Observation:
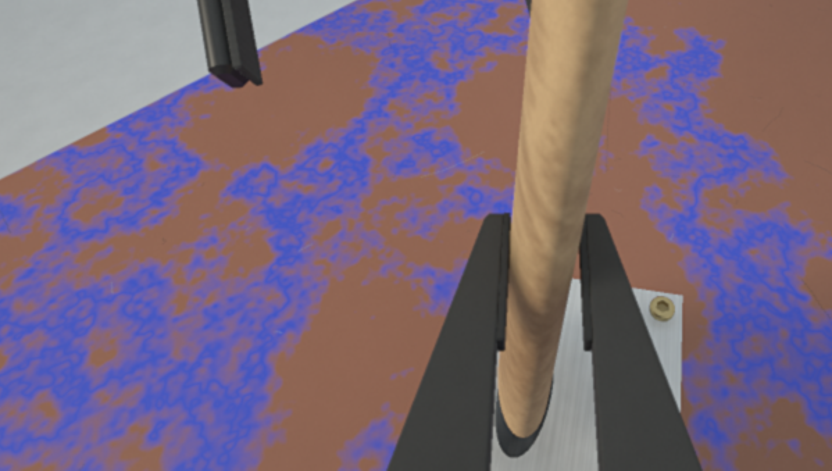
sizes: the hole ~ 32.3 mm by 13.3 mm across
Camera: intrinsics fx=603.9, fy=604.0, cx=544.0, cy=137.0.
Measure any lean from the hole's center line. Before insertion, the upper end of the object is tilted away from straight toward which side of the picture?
Right
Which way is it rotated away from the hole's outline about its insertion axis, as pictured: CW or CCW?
CCW
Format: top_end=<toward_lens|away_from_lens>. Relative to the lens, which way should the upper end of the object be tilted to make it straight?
top_end=toward_lens
